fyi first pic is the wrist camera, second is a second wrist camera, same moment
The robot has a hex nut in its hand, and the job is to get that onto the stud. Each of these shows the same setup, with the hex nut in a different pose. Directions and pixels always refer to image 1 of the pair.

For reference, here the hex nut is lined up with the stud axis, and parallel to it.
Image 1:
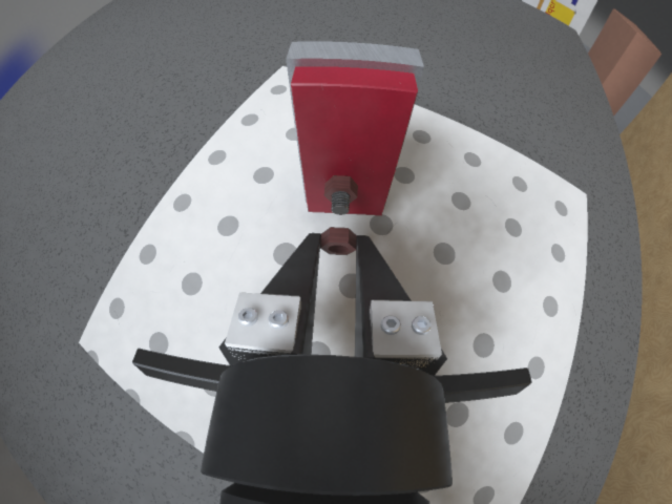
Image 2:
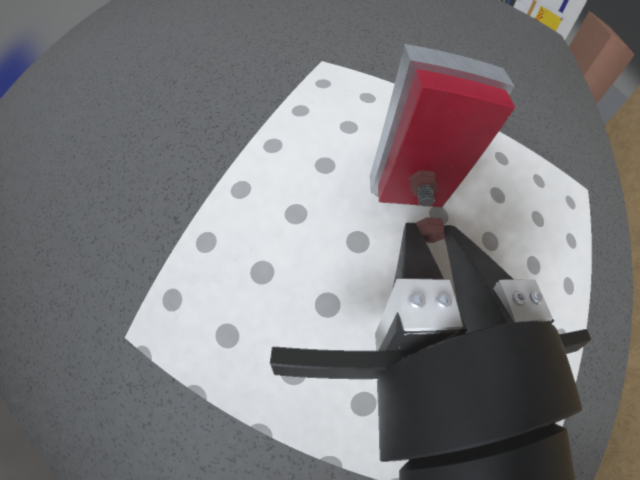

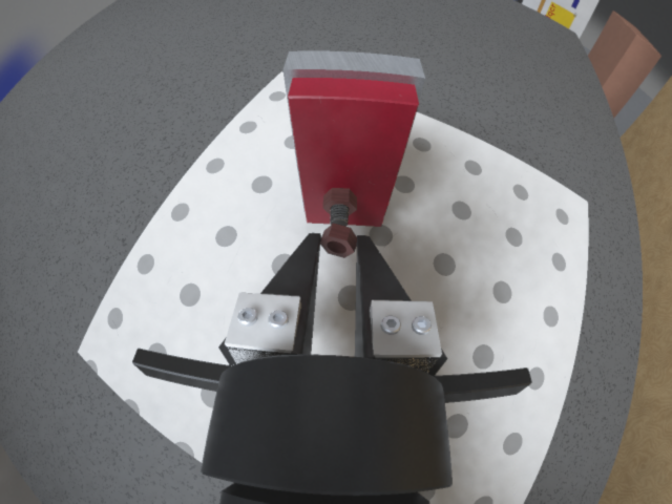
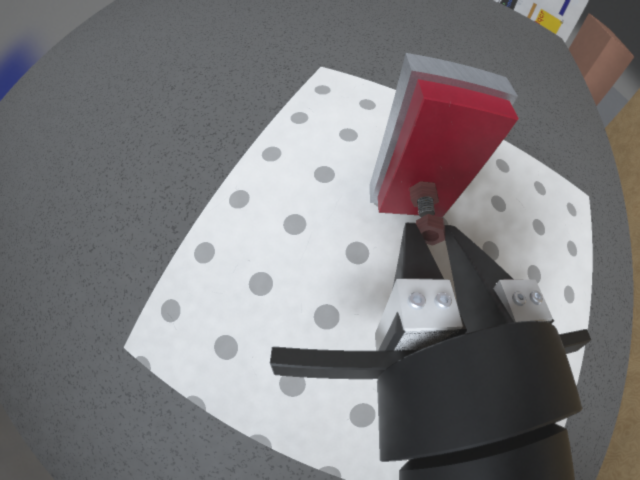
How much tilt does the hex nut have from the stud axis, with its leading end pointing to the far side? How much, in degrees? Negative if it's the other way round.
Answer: +10
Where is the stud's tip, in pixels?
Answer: [338, 224]

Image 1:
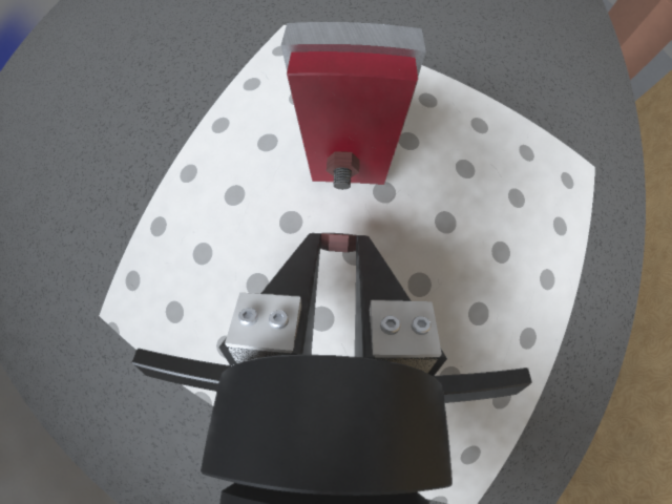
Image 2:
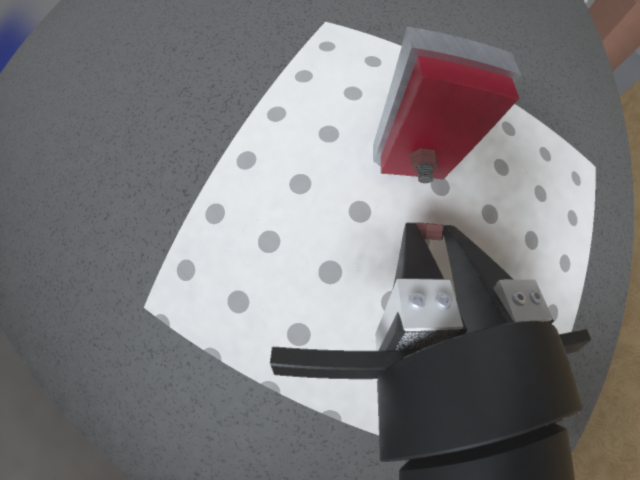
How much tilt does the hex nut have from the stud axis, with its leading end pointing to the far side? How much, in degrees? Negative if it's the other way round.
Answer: -17
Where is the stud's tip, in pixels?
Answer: [341, 186]
